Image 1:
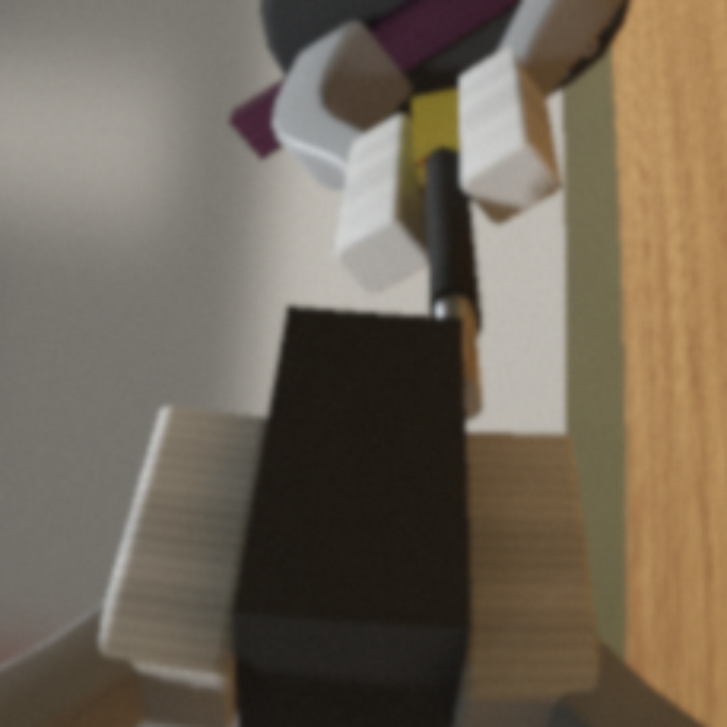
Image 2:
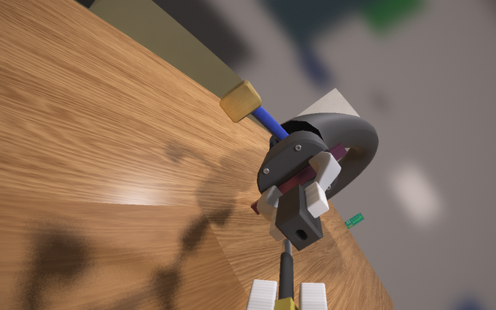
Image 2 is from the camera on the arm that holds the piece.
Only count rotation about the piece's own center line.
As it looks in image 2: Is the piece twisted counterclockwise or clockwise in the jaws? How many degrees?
counterclockwise, 23.2°
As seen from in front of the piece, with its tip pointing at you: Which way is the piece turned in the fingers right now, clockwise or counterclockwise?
clockwise
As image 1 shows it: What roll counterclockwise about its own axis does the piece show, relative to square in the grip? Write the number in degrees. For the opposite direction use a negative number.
-23.2
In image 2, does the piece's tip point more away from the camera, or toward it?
away
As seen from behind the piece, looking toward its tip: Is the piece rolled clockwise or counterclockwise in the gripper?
counterclockwise
